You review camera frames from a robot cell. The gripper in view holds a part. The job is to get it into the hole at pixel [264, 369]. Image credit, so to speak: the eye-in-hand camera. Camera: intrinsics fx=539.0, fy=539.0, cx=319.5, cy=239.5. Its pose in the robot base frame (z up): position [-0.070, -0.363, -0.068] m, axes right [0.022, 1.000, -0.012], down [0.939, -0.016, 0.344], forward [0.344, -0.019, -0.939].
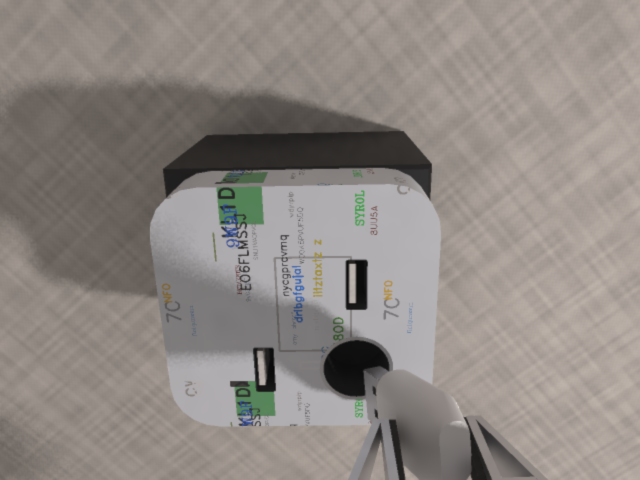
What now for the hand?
Swing the part's back end 19° left and 18° away from the camera, pivoting on its tip. Move the part 26.0 mm left and 2.9 mm toward the camera. Then push it straight in.

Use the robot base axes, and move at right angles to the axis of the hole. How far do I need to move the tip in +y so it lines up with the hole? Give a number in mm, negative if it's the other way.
-25.8

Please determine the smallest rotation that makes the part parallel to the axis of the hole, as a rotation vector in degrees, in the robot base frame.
[20, 17, 0]

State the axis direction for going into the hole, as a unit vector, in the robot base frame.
[0.00, 0.00, -1.00]

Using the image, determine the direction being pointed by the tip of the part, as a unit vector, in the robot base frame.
[0.29, -0.33, -0.90]

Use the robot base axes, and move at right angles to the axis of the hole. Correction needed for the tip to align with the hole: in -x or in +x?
-x

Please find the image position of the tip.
(374, 392)

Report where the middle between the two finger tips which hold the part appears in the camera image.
(426, 425)

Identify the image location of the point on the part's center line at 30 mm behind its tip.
(442, 442)

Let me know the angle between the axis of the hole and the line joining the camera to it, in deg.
34°

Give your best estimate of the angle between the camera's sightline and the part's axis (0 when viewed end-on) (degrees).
30°

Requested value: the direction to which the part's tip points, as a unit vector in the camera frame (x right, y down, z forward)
[-0.32, -0.04, 0.95]

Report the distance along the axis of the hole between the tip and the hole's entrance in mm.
3.8 mm

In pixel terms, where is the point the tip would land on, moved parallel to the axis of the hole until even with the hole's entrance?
(372, 382)
